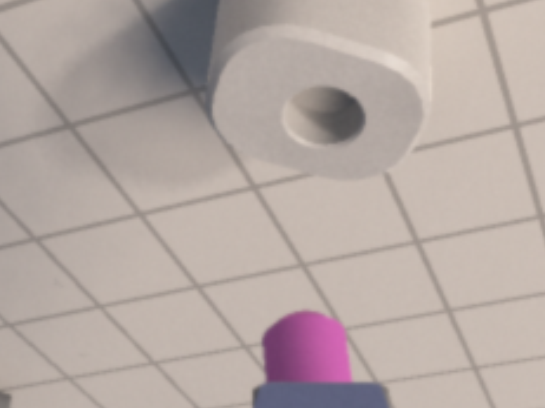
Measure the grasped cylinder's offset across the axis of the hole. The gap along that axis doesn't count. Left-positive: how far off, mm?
1.1 mm

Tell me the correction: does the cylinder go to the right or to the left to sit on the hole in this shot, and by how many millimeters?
To the right, 1.1 millimeters

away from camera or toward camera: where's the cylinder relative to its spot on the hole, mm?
toward camera, 4.8 mm

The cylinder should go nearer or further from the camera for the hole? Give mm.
Further, 4.8 mm.

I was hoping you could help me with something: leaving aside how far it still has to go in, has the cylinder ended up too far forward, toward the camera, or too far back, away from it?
forward

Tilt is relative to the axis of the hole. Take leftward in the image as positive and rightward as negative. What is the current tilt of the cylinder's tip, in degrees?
9°
